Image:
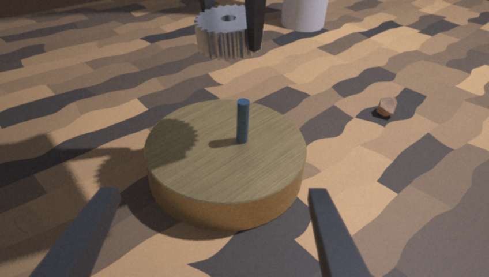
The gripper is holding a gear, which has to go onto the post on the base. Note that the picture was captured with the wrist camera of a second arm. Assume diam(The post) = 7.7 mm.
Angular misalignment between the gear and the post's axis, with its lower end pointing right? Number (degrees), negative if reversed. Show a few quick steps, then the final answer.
Lower end at [230, 43]
10 mm back along its center line: [229, 27]
If it were straight, that would be at [230, 26]
The difference has a component of 1.5 px left
At about 1.81 px/mm, that's 1.5 / 1.81 = 0.8 mm
Its top leans asin(0.8 / 10) = 5° that way, so its lower end points right
Answer: 5
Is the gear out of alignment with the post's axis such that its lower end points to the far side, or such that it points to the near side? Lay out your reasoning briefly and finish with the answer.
If it were straight, the gear would be seen about 67° from end-on
It's seen about 63° from end-on
Its top leans 67 - 63 = 4° to the near side, so its lower end points to the far side
Answer: far side
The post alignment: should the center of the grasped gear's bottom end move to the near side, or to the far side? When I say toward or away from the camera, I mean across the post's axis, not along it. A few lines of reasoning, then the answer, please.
Lower end at [230, 43], post at [243, 101]
Gap along the axis ≈ 31.5 mm
Pushed straight on, it lands at [229, 91]
Its miss has a component of 9.4 px to the far side
Scale that way ≈ 0.86 px/mm
Offset = 9.4 / 0.86 = 10.9 mm
Answer: near side
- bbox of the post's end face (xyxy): [237, 98, 249, 105]
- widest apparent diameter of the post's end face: 13 px
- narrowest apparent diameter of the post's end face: 7 px
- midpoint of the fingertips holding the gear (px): [231, 37]
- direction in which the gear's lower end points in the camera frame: [0.05, 0.74, 0.68]
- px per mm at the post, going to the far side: 0.9
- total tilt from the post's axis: 6°
